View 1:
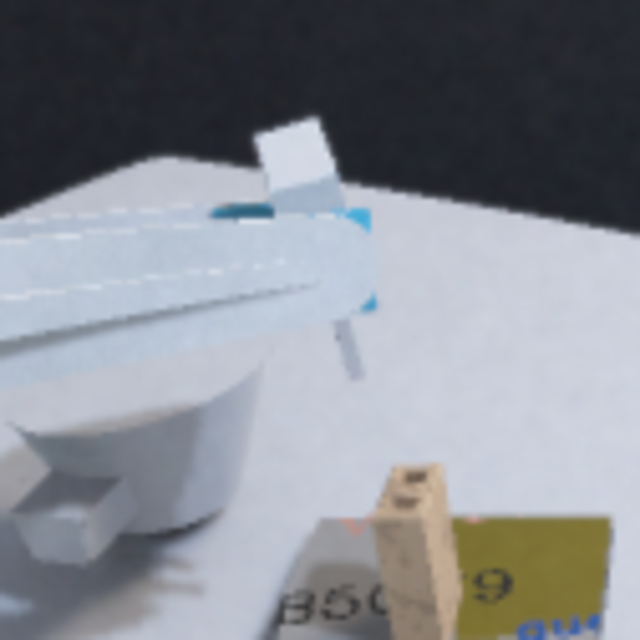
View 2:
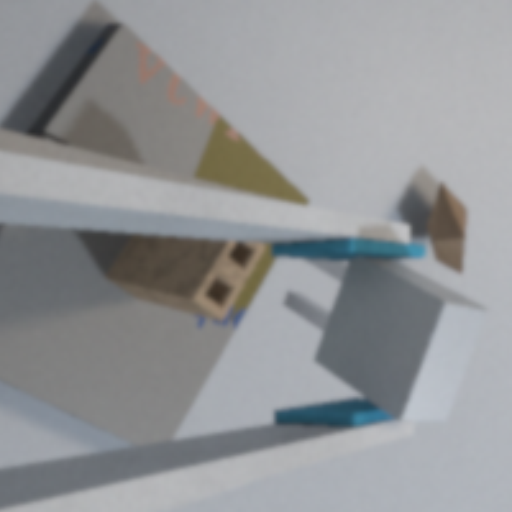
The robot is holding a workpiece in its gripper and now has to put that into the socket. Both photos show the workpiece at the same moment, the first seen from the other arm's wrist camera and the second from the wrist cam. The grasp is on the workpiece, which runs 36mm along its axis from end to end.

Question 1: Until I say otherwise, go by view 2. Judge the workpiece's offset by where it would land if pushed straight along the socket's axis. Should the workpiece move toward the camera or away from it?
away
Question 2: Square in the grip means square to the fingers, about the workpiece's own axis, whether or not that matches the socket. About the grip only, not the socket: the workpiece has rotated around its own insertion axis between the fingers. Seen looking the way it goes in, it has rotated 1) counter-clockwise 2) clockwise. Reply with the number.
2
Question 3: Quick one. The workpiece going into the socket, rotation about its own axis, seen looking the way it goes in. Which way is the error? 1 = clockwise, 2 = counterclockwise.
2
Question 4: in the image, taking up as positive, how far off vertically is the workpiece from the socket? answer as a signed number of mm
+2 mm
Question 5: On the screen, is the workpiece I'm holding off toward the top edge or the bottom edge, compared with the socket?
top
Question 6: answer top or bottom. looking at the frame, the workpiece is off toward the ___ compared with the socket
top
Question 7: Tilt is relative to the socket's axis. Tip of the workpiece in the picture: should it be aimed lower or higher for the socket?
lower
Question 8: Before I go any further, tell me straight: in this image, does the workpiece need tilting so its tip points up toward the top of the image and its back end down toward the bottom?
No
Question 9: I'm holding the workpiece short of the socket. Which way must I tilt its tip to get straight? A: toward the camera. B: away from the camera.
A
